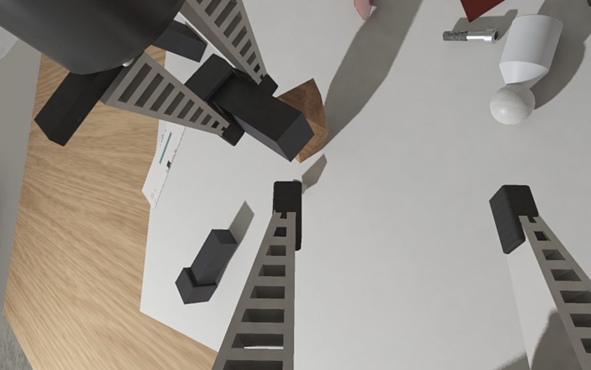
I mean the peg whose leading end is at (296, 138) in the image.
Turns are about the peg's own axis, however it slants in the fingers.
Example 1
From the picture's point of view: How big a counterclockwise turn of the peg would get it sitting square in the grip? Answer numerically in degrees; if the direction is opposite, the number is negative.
7

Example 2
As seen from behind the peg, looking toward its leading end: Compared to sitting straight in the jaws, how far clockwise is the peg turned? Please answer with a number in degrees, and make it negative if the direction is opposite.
-7
